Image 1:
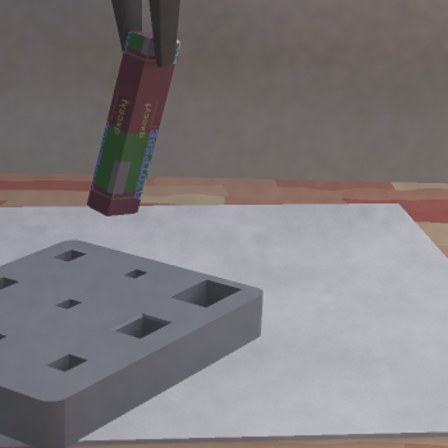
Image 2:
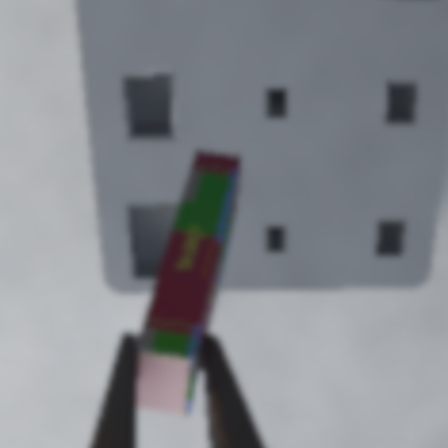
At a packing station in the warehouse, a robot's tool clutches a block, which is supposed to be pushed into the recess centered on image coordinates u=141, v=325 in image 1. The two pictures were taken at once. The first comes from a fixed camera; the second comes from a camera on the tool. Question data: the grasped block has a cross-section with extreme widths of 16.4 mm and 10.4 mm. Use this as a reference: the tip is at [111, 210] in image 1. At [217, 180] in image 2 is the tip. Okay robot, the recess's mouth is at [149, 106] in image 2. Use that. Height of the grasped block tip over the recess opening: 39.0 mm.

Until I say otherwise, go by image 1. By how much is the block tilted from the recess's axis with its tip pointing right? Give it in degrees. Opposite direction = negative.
-12.6
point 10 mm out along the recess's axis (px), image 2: [147, 120]
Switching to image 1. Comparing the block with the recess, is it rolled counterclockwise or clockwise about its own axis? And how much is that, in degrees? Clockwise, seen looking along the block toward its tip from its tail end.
5.9° clockwise
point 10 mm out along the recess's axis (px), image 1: [141, 299]
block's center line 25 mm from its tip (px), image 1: [128, 144]
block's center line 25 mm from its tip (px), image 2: [199, 246]
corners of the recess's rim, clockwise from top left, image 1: [113, 329], [142, 314], [169, 322], [139, 337]
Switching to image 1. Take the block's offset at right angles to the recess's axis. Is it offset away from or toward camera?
Away
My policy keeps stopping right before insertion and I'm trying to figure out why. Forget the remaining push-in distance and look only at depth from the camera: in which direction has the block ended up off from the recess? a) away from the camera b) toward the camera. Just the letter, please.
a
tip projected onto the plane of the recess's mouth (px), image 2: [214, 118]
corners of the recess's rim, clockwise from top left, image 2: [125, 76], [170, 74], [173, 135], [129, 137]
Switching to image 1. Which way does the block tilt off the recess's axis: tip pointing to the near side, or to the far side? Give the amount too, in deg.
0.8° to the near side
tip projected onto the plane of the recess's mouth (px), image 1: [110, 311]
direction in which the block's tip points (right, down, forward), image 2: [0.21, -0.72, 0.66]
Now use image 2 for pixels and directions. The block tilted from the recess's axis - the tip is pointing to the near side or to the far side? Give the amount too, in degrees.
9.0° to the near side
